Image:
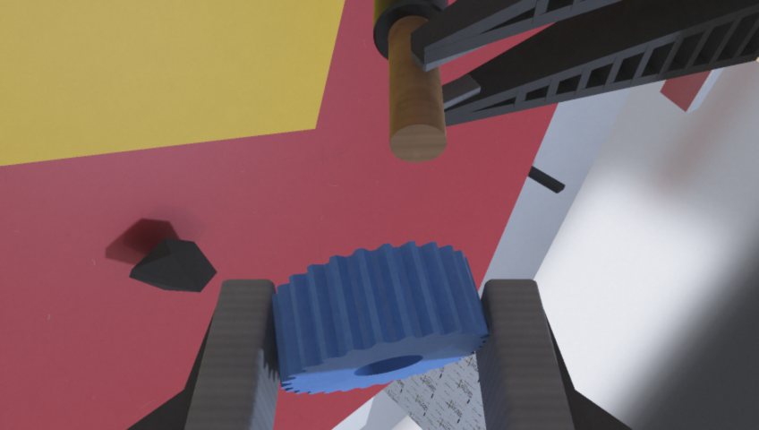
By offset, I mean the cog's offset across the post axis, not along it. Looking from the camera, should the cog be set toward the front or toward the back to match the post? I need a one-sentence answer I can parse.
It should be set toward the front.
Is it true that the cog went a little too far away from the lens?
Yes
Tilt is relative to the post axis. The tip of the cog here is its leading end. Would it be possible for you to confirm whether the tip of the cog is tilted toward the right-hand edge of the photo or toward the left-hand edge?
It is tilted toward the left-hand edge.
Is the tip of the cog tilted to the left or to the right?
The tip is tilted to the left.
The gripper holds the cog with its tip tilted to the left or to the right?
The tip is tilted to the left.
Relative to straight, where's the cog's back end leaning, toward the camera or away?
It's leaning away from the camera.
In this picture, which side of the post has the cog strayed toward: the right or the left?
It has strayed toward the left.
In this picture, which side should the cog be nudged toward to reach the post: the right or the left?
It should be nudged toward the right.
